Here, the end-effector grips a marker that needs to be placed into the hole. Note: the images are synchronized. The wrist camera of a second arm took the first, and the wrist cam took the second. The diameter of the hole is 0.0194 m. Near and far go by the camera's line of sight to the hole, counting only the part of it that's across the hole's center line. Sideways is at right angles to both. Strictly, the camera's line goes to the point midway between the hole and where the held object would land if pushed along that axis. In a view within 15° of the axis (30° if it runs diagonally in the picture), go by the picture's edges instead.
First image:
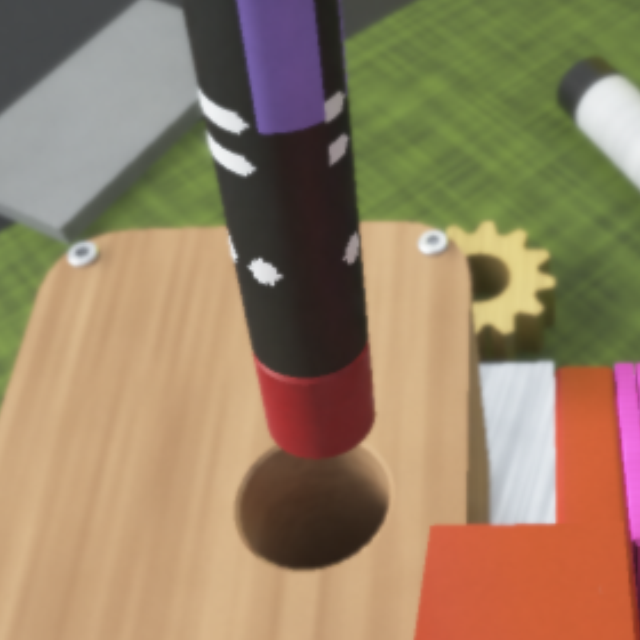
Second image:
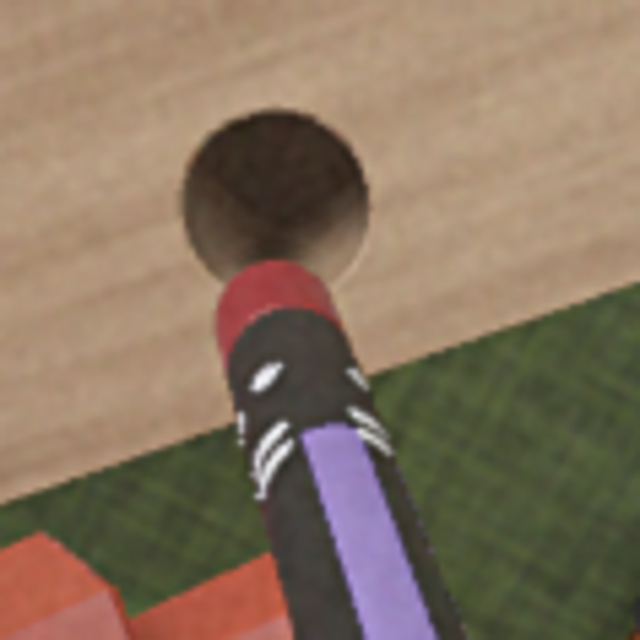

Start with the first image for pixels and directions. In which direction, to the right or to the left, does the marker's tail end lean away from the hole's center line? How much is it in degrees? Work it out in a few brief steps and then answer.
Leading end at (322, 421)
30 mm back along its center line: (293, 217)
If it were straight, that would be at (262, 243)
The difference has a component of 38.3 px to the right
At about 11.21 px/mm, that's 38.3 / 11.21 = 3.4 mm
Its tail end leans asin(3.4 / 30) = 7° that way, so its leading end points to the left
Final answer: 7° right
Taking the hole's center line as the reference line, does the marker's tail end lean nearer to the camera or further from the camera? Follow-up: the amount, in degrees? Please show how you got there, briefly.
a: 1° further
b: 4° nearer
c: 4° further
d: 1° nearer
Leading end at (322, 421)
30 mm back along its center line: (293, 217)
If it were straight, that would be at (262, 243)
The difference has a component of 16.7 px further from the camera
At about 7.98 px/mm, that's 16.7 / 7.98 = 2.1 mm
Its tail end leans asin(2.1 / 30) = 4° that way, so its leading end points nearer to the camera
Final answer: c
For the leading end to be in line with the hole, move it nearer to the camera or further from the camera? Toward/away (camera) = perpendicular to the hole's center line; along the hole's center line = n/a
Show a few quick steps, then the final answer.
The first image: leading end at (322, 421), hole at (314, 498)
The second image: leading end at (274, 318), hole at (276, 209)
Let g be the gap along the axis, d the offset away from the first image's camera, and s the offset to the right in the first image
s ≈ 4.0 mm
In the first image it looks 7.7 mm out along the axis: 0.51 g + 0.86 d - 0.02 s = 7.7
In the second image it looks 10.0 mm out along the axis: 0.25 g - 0.71 d + 0.66 s = 10.0
Solving: g = 20.5 mm, d = -3.1 mm
Final answer: Further
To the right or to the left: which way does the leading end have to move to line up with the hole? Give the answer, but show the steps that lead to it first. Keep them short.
Leading end at (322, 421), hole at (314, 498)
Gap along the axis ≈ 20.7 mm
Pushed straight in, it lands at (351, 508)
Its miss has a component of 31.8 px to the right
Scale that way ≈ 8.01 px/mm
Offset = 31.8 / 8.01 = 4.0 mm
Final answer: Left
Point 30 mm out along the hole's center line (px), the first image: (261, 364)
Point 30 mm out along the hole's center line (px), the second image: (269, 292)
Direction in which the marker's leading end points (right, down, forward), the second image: [-0.13, -0.54, 0.83]
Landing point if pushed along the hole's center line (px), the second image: (278, 260)
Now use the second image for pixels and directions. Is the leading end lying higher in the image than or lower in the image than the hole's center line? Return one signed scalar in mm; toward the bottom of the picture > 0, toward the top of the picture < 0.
5.2
